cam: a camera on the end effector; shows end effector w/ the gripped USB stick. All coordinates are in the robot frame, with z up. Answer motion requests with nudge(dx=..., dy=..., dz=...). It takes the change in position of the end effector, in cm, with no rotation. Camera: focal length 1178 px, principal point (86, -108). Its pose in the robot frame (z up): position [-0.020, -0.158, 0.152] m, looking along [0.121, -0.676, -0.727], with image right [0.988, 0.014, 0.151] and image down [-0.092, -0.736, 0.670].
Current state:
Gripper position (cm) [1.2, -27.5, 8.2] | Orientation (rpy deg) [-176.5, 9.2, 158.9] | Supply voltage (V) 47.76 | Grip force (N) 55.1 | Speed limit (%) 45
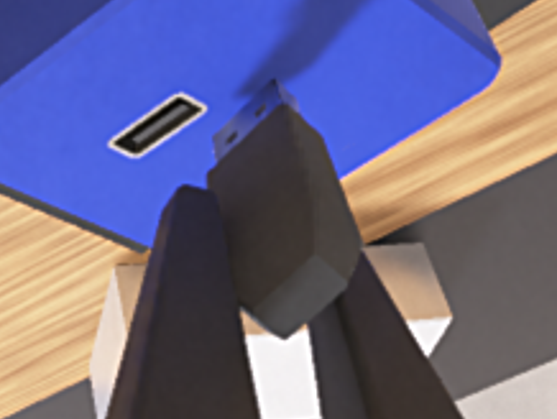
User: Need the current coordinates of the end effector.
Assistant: [1.2, -27.5, 8.2]
